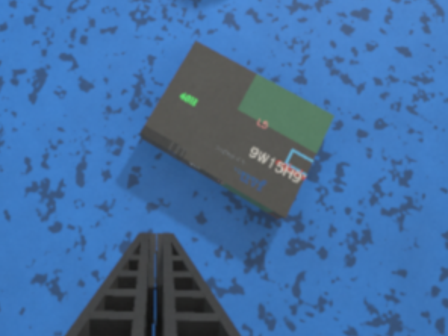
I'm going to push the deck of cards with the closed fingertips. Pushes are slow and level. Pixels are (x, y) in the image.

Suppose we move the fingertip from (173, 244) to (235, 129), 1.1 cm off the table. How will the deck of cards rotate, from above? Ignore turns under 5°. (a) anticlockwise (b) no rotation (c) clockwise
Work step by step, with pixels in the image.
In the image, it goes mostly up.
The center of mass is at (235, 127).
The push's line passes through the center of mass.
Pushing up, through the center of mass, slides it with almost no turn.
Answer: b
